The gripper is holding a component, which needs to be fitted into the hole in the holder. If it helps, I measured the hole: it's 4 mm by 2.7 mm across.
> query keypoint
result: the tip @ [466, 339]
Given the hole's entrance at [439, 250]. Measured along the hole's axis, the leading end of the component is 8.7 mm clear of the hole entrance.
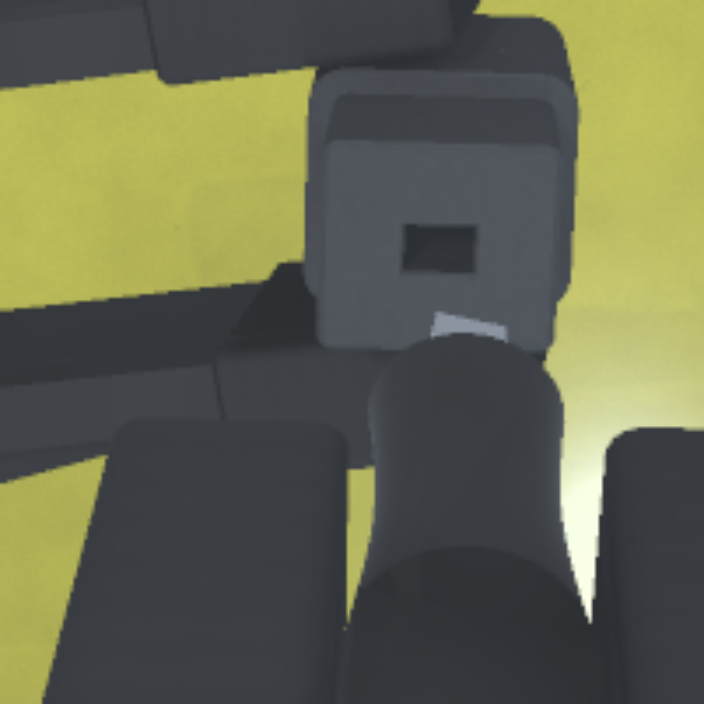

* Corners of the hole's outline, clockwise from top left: [404, 225], [476, 227], [474, 274], [402, 272]
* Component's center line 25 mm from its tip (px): [469, 616]
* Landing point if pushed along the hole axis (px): [465, 274]
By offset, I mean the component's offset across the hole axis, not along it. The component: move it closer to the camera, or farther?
Closer
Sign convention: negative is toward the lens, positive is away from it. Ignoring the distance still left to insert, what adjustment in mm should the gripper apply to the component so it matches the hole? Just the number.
-1.4
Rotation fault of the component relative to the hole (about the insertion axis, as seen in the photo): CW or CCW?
CW
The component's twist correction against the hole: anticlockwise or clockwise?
The twist correction is anticlockwise.
